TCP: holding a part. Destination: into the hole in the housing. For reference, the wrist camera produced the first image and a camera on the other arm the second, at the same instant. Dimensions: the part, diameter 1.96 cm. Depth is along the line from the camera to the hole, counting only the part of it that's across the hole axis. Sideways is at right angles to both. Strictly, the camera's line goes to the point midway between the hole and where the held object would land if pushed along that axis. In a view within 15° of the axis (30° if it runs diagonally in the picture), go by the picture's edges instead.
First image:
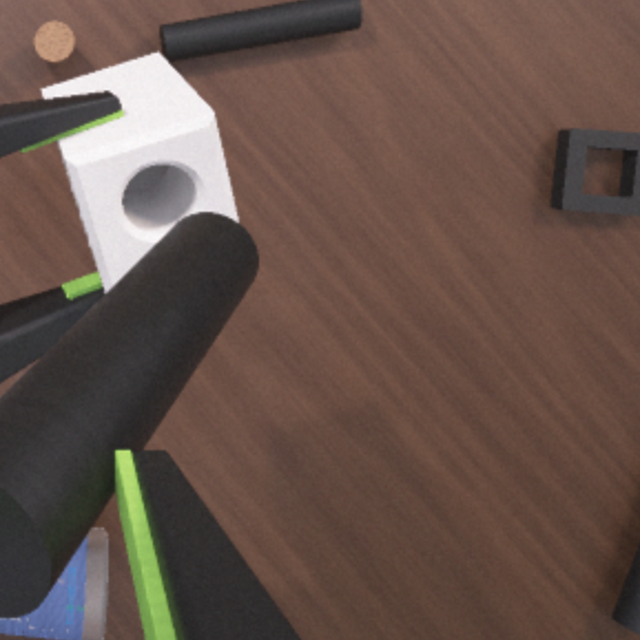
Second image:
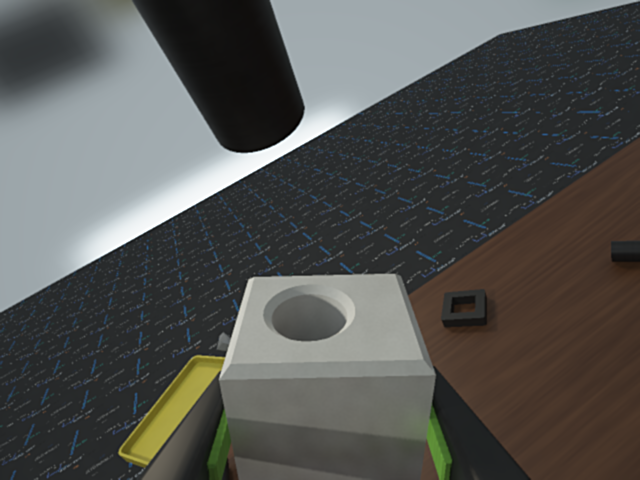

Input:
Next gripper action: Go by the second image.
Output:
Swing the part's rear end 15° right and 29° to the far side, pivoting on its leading end. Shift the part 8 mm right and 2 mm to the near side. Then push it straight in.
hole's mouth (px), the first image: (161, 202)
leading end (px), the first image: (210, 256)
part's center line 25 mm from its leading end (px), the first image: (172, 303)
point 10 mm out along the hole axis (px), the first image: (169, 217)
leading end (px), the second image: (259, 118)
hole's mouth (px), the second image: (309, 309)
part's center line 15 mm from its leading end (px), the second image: (228, 51)
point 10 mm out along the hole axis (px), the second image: (307, 277)
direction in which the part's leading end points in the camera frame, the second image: [0.24, 0.53, 0.81]
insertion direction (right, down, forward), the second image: [0.03, 0.89, 0.45]
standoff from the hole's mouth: 48 mm
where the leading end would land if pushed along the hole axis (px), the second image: (277, 307)
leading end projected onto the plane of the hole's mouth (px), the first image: (159, 171)

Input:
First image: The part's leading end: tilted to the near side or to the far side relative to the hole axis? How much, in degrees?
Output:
21° to the far side

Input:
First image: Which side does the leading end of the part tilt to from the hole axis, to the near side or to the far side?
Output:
far side
